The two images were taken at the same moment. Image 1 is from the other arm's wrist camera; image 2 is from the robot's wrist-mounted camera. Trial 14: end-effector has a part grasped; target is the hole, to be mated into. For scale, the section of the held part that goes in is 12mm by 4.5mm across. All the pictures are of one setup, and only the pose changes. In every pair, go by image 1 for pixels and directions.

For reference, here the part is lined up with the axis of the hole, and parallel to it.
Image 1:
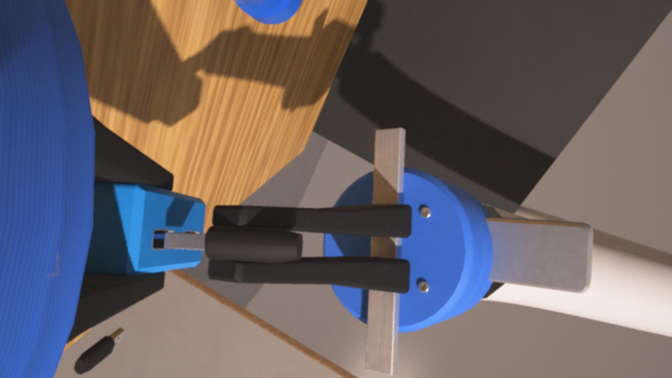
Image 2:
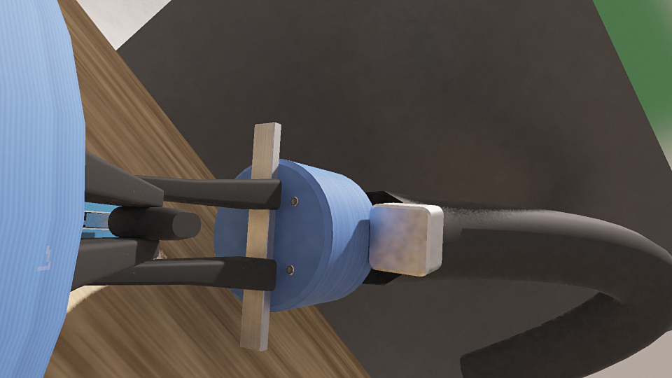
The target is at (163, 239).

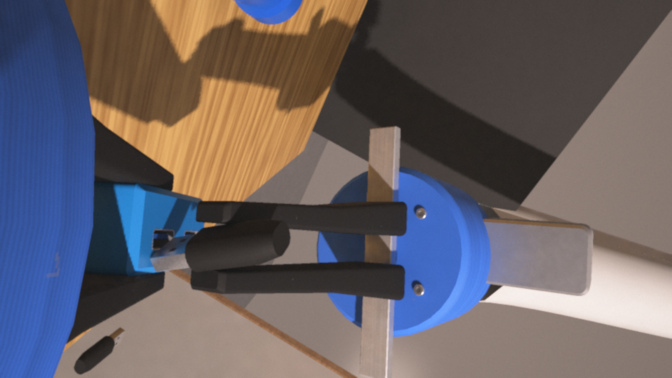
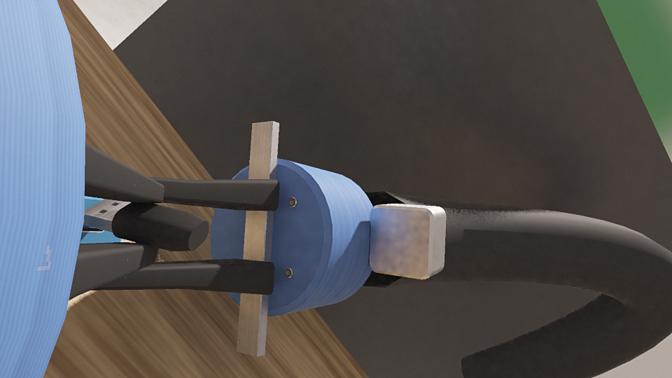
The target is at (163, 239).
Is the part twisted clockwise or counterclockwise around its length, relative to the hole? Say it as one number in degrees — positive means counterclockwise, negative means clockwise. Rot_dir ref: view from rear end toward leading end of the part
29

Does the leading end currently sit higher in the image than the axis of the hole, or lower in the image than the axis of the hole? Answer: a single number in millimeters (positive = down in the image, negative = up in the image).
4

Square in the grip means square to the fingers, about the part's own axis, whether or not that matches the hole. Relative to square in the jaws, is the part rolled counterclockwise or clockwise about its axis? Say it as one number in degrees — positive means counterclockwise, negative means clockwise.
30

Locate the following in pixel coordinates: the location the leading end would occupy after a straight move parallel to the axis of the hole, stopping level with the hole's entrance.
(159, 253)

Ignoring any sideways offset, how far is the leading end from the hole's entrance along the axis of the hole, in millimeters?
2 mm

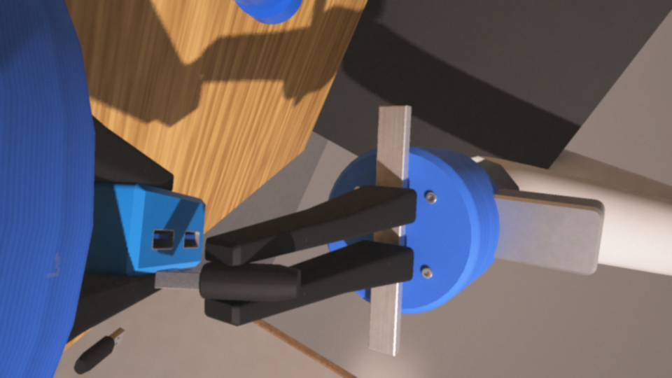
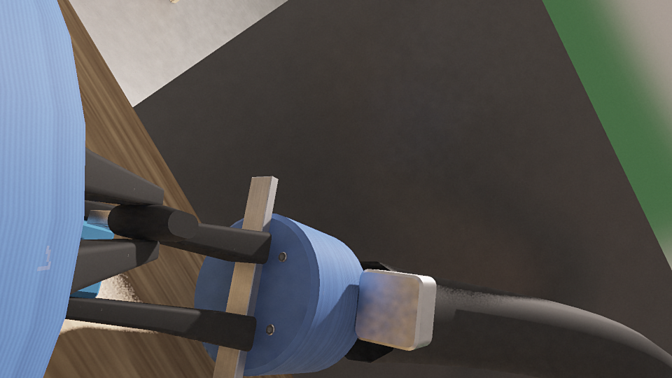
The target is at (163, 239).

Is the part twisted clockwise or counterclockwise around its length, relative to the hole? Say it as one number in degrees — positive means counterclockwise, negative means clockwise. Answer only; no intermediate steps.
0

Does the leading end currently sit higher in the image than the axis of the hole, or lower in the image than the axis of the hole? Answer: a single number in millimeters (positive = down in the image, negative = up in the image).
11

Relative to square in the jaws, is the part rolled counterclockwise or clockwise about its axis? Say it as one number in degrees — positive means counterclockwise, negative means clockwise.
-11

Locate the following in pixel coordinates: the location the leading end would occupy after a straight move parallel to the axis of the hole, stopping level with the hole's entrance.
(150, 276)

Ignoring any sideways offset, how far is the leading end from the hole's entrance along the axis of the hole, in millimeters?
4 mm

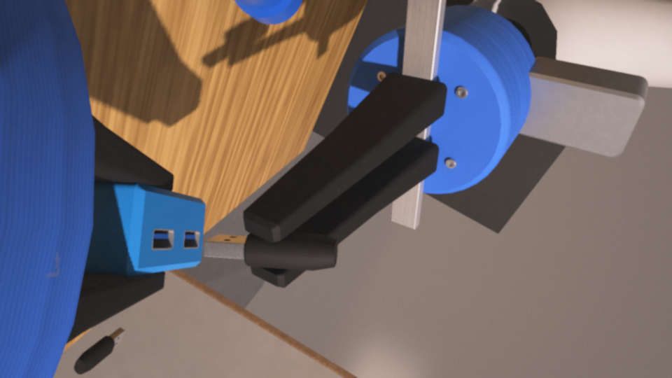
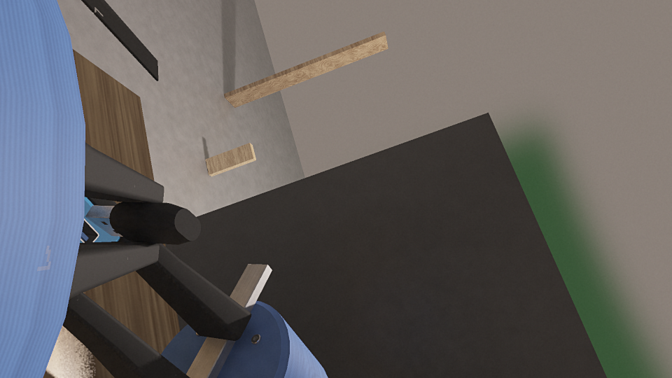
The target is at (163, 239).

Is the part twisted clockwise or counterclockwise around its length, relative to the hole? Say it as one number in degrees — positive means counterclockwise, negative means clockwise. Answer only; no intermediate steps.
10

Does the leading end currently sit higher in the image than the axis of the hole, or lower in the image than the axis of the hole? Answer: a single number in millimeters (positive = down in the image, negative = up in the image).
1

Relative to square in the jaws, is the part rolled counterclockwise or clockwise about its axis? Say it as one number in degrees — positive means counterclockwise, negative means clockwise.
-30

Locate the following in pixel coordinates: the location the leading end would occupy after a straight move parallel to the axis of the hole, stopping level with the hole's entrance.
(168, 242)

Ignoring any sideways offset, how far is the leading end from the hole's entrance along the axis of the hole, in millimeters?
13 mm
